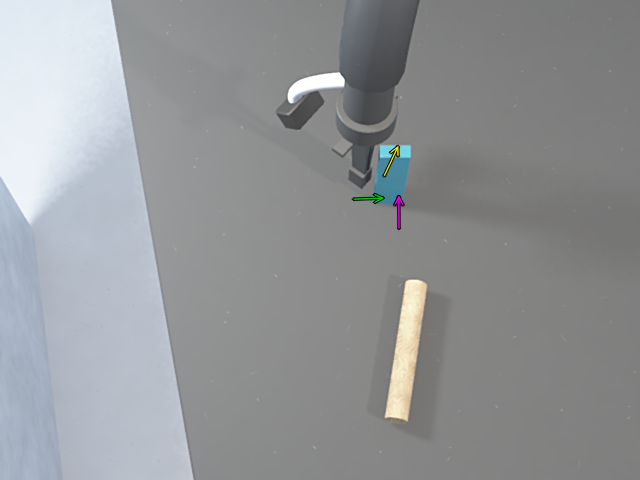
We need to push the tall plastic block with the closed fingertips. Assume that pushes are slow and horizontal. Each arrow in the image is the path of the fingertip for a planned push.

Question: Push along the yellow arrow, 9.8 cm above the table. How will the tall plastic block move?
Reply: It starts to tip over.
